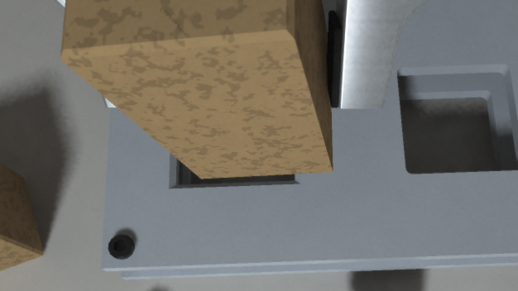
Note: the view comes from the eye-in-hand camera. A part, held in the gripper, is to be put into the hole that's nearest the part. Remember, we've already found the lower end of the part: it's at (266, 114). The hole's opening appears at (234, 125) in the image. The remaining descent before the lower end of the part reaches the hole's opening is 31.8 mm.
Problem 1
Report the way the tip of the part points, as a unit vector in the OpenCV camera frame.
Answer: [0.14, 0.20, 0.97]

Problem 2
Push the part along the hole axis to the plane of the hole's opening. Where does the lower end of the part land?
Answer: (274, 164)

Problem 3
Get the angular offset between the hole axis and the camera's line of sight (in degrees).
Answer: 25.9

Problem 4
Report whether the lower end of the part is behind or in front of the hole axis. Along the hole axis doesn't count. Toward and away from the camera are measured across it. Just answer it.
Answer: In front

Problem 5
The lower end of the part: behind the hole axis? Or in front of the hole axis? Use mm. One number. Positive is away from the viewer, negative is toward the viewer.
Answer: -14

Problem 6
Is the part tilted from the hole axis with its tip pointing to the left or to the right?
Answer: Right

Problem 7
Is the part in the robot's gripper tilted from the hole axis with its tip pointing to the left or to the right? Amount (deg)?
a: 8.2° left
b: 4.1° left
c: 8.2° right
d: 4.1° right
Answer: c

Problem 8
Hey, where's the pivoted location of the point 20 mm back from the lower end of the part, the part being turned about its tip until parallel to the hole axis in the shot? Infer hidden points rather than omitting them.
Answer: (259, 65)

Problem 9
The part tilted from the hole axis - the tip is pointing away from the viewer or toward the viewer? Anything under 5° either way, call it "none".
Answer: none
